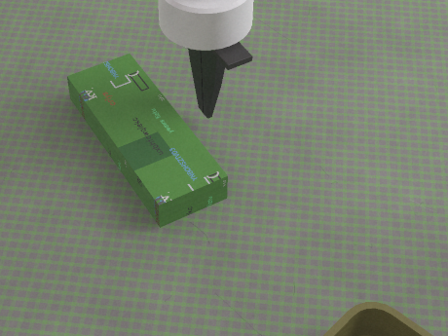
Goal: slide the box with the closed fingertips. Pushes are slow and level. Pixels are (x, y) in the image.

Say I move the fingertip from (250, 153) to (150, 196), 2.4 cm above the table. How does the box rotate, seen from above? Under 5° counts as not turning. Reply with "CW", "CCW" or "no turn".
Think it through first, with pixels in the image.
In the image, it goes mostly left.
The center of mass is at (143, 134). Projected to the push's height, it's at (143, 127).
The push's line passes below the center of mass.
Pushing left, below the center of mass, turns it clockwise.
Answer: CW
